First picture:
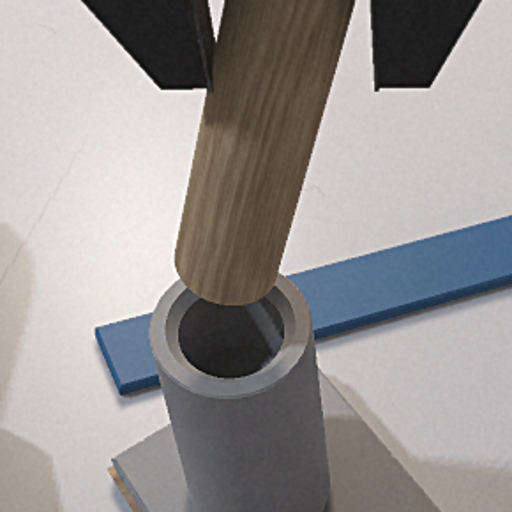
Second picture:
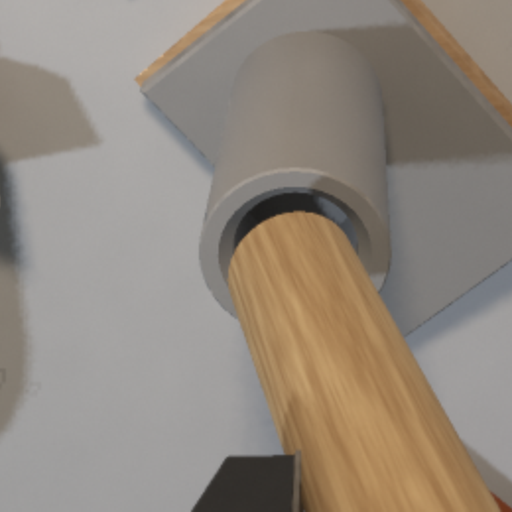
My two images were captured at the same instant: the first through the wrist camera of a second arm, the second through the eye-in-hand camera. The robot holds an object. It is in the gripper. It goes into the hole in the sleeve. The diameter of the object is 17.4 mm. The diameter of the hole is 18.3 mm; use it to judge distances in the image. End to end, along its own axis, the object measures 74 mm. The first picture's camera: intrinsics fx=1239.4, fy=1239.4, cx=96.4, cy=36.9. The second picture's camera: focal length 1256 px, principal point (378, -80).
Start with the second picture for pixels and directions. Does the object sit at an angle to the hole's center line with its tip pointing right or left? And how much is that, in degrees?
Left, 15°
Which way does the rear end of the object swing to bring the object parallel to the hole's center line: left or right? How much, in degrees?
Left, 15°
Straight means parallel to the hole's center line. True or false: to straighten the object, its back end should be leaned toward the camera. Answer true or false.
false
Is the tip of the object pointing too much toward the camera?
No
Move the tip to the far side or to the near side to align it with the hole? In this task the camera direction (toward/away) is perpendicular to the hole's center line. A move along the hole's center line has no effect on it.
Far side
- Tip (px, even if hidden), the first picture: (223, 270)
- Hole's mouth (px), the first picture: (229, 325)
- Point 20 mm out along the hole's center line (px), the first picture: (215, 251)
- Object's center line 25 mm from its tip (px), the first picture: (248, 167)
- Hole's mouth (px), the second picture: (295, 255)
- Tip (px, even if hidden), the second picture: (288, 265)
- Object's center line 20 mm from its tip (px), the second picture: (324, 343)
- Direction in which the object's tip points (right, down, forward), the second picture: [-0.28, -0.22, 0.93]
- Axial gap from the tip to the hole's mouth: 0.94 cm
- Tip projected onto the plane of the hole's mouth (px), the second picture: (291, 228)
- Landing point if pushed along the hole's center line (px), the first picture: (230, 303)
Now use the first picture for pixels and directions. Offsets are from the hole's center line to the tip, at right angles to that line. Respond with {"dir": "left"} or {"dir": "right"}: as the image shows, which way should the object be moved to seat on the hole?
{"dir": "left"}
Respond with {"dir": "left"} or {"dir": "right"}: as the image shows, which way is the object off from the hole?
{"dir": "right"}
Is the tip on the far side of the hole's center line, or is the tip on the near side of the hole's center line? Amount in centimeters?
Far side, 0.43 cm
